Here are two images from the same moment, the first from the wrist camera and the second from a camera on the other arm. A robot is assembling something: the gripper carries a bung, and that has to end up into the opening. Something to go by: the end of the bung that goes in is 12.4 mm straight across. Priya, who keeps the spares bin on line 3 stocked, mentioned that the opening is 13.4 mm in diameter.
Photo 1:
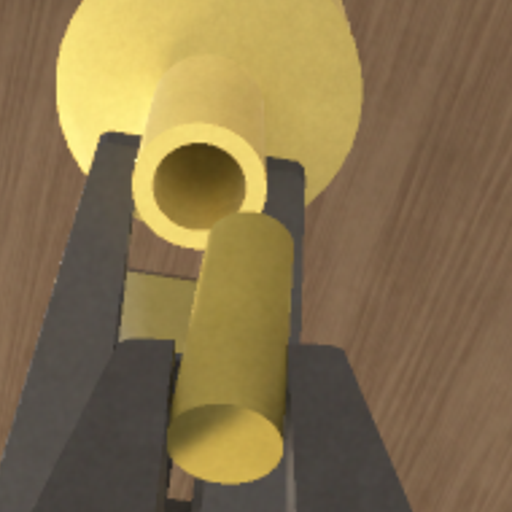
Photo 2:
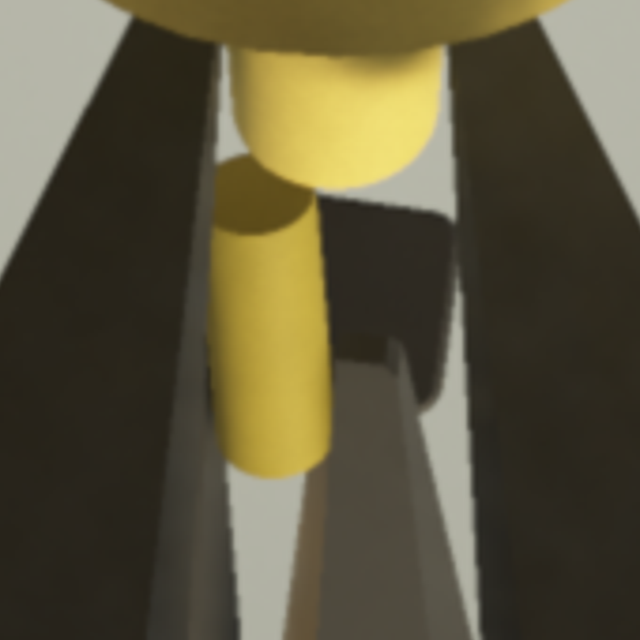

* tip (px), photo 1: (250, 246)
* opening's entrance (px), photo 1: (199, 187)
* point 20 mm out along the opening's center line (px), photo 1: (193, 244)
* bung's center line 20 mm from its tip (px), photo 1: (236, 349)
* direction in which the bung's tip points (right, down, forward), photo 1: [0.07, -0.66, 0.75]
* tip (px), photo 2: (255, 192)
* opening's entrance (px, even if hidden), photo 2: (334, 99)
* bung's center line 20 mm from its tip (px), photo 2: (267, 331)
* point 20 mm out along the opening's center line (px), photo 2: (334, 210)
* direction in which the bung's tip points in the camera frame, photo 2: [-0.03, -0.83, -0.55]
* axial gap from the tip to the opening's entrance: 12.9 mm
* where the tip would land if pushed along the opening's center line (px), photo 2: (250, 119)
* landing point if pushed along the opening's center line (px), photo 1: (250, 210)
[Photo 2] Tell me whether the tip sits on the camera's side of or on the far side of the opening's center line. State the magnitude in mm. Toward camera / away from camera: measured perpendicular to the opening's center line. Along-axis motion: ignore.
1.9 mm to the camera's side
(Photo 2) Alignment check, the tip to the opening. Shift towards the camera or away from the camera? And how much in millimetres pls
1.9 mm away
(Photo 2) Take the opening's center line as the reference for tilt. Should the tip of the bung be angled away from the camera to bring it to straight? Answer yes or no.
no
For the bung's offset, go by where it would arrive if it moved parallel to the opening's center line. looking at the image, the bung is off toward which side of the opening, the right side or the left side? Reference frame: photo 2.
the left side
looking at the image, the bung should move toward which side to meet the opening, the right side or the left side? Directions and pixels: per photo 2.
the right side
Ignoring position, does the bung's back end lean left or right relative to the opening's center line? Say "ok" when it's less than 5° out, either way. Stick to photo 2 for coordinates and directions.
ok
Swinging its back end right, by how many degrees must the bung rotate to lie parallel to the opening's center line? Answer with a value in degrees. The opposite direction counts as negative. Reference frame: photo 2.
-1
